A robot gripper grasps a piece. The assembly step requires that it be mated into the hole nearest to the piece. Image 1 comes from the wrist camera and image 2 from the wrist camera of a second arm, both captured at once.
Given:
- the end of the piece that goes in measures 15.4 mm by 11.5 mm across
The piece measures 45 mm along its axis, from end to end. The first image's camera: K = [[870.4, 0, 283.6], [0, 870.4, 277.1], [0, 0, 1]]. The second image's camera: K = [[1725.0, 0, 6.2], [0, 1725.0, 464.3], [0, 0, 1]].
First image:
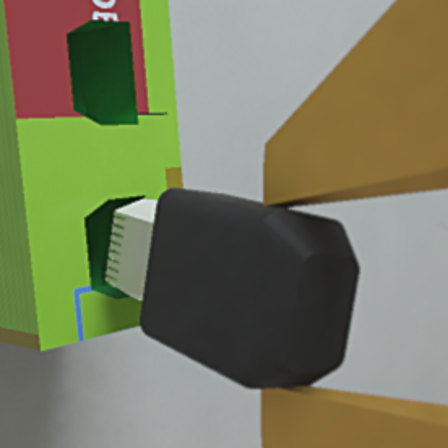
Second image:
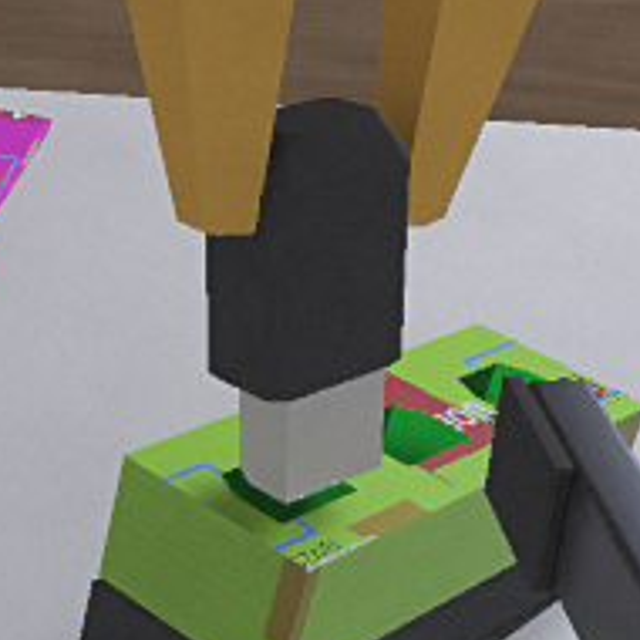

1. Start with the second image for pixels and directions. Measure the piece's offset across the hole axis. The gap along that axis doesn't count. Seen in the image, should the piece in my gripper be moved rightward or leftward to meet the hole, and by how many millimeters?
Leftward, 1.8 mm

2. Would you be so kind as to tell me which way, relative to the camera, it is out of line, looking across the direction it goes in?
Toward the camera

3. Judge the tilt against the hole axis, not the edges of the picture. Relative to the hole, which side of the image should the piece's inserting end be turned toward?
Left

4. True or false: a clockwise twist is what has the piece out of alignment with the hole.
True
